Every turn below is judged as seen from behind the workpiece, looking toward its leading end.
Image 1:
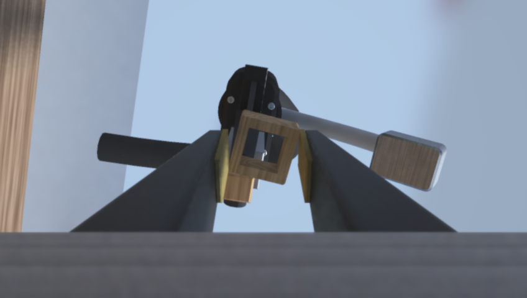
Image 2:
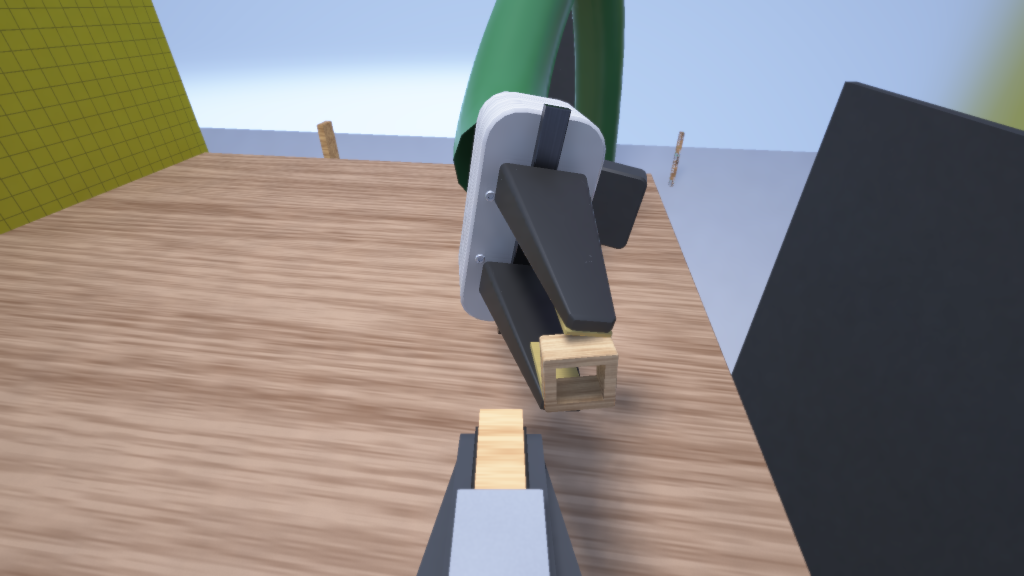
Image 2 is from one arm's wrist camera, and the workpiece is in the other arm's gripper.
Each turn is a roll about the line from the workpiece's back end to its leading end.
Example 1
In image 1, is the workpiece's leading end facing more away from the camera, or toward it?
away
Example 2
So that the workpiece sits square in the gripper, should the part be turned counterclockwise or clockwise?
counterclockwise
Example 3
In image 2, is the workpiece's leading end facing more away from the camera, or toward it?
toward
